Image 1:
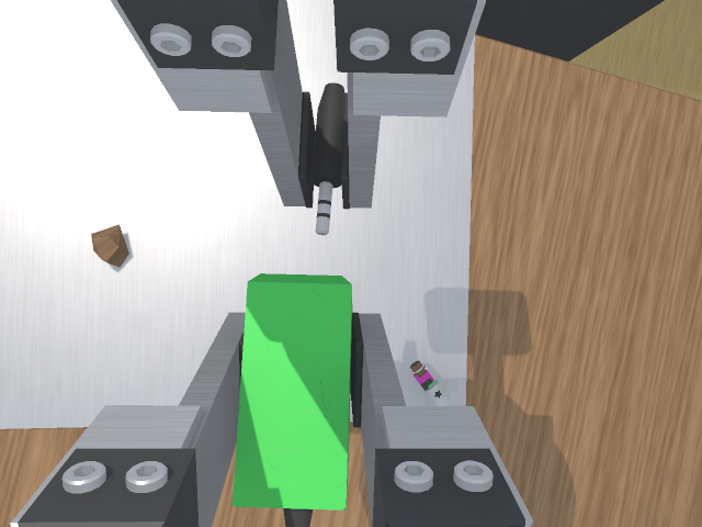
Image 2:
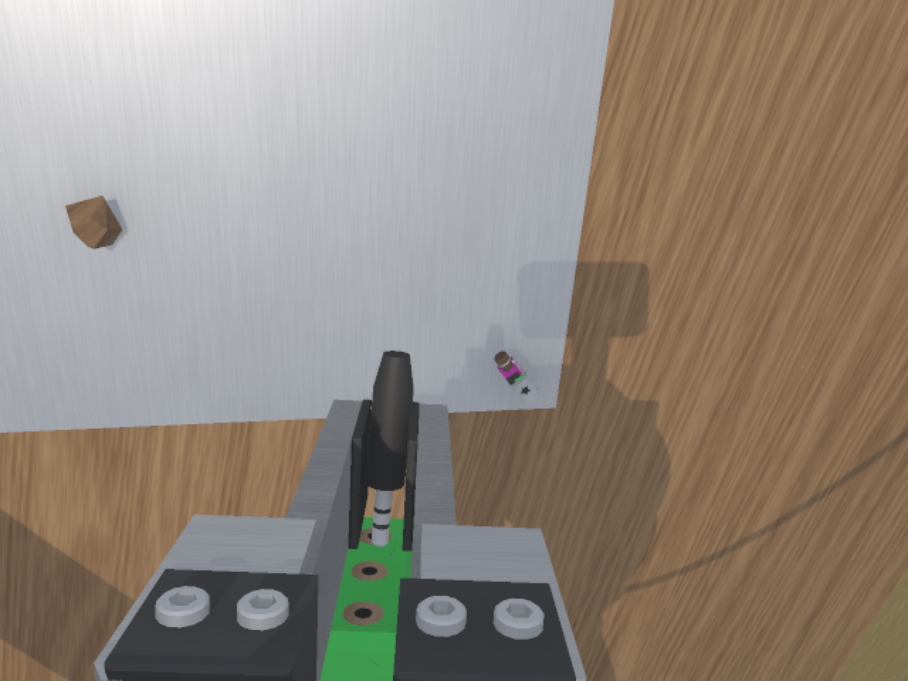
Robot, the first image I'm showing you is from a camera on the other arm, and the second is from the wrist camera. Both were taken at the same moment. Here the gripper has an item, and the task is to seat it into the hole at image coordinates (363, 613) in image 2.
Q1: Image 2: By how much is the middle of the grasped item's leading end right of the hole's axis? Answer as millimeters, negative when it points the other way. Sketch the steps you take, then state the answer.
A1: Leading end at [379, 543], hole at [363, 613]
Gap along the axis ≈ 13.2 mm
Pushed straight in, it lands at [377, 599]
Its miss has a component of 13.2 px right
Scale that way ≈ 4.74 px/mm
Offset = 13.2 / 4.74 = 2.8 mm
Answer: 2.8

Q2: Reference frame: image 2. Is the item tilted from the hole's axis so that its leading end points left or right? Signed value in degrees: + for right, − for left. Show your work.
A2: Leading end at [379, 543]
30 mm back along its center line: [391, 409]
If it were straight, that would be at [385, 408]
The difference has a component of 6.6 px right
At about 4.95 px/mm, that's 6.6 / 4.95 = 1.3 mm
Its rear end leans asin(1.3 / 30) = 2° that way, so its leading end points left
Answer: -2

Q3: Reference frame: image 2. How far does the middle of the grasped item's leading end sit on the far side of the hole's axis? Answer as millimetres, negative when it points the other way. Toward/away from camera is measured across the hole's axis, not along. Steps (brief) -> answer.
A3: Image 2: leading end at [379, 543], hole at [363, 613]
Image 1: leading end at [321, 234], hole at [308, 279]
Let g be the gap along the axis, d the offset away from image 2's camera, and s the offset to the right in image 2
s ≈ 2.8 mm
In image 2 it looks 13.8 mm out along the axis: 0.84 g + 0.55 d - 0.01 s = 13.8
In image 1 it looks 12.0 mm out along the axis: 0.98 g - 0.19 d + 0.01 s = 12.0
Solving: g = 13.2 mm, d = 5.0 mm
Answer: 5.0
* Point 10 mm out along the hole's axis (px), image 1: [310, 240]
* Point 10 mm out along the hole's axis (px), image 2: [364, 569]
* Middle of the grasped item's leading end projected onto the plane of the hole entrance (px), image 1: [320, 284]

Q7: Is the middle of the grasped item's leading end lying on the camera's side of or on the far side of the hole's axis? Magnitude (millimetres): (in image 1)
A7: 5.1 mm to the far side

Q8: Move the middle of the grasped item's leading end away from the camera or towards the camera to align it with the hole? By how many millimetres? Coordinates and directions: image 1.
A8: 5.1 mm towards
